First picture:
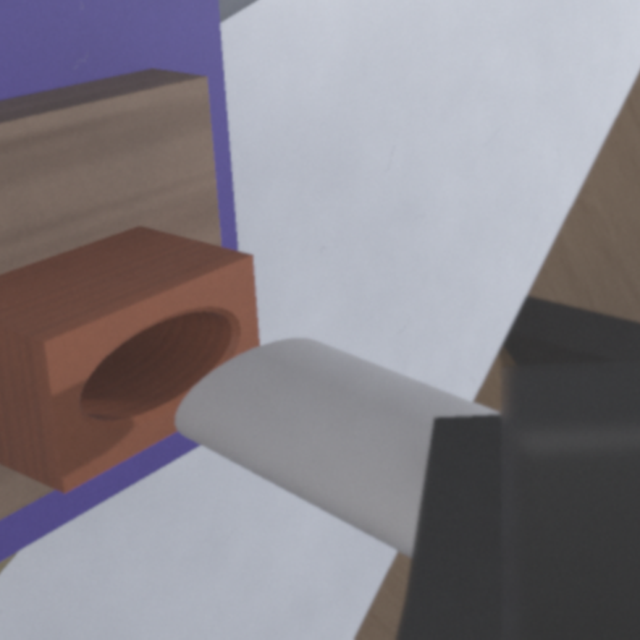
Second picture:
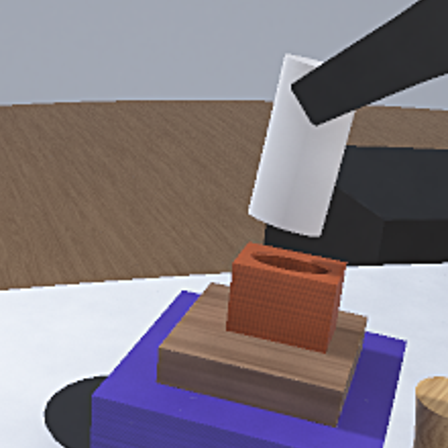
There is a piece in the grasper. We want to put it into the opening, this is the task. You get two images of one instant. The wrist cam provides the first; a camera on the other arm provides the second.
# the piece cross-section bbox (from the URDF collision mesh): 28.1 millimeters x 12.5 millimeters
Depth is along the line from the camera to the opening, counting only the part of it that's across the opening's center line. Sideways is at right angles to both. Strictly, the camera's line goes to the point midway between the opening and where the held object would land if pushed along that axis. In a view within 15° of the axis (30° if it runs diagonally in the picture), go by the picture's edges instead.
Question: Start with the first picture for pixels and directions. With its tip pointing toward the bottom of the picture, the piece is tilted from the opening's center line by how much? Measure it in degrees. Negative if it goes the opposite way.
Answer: -4

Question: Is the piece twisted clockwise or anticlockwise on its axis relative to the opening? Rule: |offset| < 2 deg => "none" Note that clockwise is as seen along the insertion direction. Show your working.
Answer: Across its tip, its midline runs from (252, 349) to (259, 424)
Matched to the opening, that would run from (252, 349) to (259, 424)
So it's rolled about 0°
Answer: none

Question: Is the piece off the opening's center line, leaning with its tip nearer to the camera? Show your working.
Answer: If it were straight, the piece would be seen about 49° from end-on
It's seen about 42° from end-on
Its rear end leans 49 - 42 = 7° nearer to the camera, so its tip points further from the camera
Answer: No

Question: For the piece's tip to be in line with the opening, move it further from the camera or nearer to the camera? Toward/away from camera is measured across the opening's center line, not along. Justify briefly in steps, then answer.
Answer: The first picture: tip at (256, 386), opening at (166, 365)
The second picture: tip at (284, 223), opening at (291, 262)
Let g be the gap along the axis, d the offset away from the first picture's camera, and s the offset downward in the first picture
s ≈ -1.3 mm
In the first picture it looks 13.5 mm out along the axis: 0.7 g + 0.71 d = 13.5
In the second picture it looks -4.4 mm across the axis (right is positive): -0.7 d + 0.72 s = -4.4
Solving: g = 14.3 mm, d = 4.9 mm
Answer: Nearer

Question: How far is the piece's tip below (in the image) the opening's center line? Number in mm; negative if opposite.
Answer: -1.3

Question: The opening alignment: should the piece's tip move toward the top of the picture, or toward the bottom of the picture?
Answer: Down

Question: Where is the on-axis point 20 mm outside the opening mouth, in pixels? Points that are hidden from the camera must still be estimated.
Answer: (260, 397)

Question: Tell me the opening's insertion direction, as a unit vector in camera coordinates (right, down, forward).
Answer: [-0.85, -0.14, 0.51]

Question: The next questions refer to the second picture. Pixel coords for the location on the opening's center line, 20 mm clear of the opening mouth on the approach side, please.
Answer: (297, 211)

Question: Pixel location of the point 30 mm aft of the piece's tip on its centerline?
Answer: (303, 147)

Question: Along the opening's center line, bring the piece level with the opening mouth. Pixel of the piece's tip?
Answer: (279, 258)

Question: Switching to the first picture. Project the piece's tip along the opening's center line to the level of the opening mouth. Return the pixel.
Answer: (191, 365)
